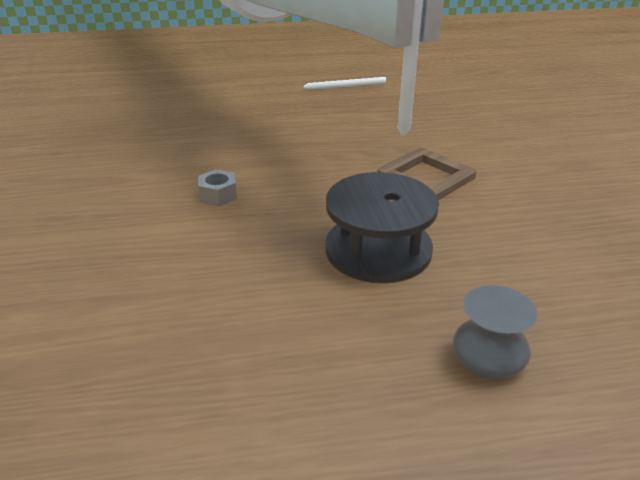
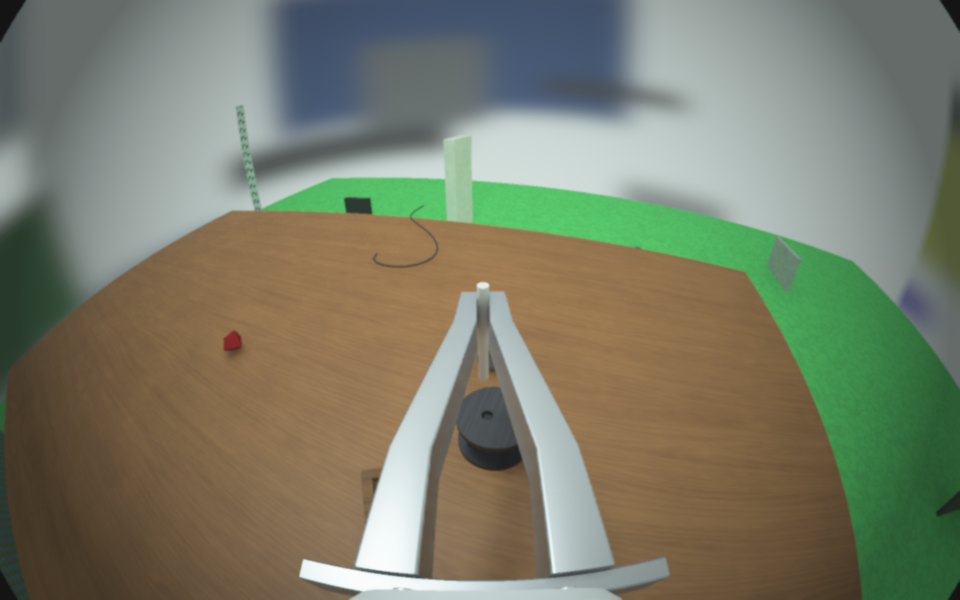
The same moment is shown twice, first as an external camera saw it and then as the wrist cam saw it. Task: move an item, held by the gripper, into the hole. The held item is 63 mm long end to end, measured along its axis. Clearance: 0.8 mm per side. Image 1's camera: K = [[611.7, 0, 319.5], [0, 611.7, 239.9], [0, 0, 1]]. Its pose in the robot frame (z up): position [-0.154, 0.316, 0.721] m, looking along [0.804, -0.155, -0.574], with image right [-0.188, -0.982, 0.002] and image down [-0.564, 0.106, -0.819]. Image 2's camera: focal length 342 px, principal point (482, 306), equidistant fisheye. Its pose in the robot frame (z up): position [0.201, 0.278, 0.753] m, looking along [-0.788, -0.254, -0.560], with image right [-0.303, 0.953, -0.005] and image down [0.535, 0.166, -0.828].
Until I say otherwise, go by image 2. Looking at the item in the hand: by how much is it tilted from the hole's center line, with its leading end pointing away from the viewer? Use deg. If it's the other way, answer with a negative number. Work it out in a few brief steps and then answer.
Leading end at (483, 380)
50 mm back along its center line: (483, 308)
If it were straight, that would be at (483, 308)
The difference has a component of 0.0 px away from the viewer
At about 1.18 px/mm, that's 0.0 / 1.18 = 0.0 mm
Its top leans asin(0.0 / 50) = 0° that way
Answer: 0
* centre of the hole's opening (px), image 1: (392, 196)
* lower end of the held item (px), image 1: (403, 134)
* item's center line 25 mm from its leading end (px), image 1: (408, 77)
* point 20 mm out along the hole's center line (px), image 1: (395, 156)
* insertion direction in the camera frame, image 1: [0.00, 0.82, 0.57]
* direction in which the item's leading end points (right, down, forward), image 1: [0.00, 0.82, 0.57]
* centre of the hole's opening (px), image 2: (487, 414)
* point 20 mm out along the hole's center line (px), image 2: (487, 394)
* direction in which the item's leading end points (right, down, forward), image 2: [0.00, 0.83, 0.56]
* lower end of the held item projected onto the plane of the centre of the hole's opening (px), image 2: (483, 413)
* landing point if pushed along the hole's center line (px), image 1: (398, 196)
